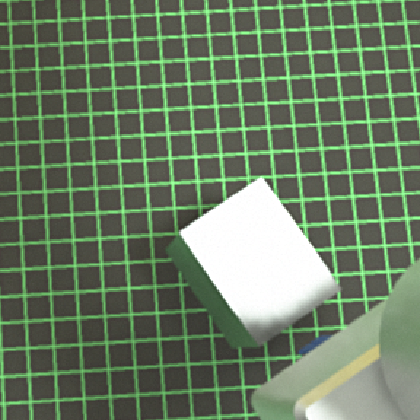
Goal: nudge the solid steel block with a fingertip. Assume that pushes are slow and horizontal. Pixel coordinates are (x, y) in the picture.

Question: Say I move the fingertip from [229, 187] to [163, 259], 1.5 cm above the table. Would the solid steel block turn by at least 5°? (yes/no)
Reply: yes
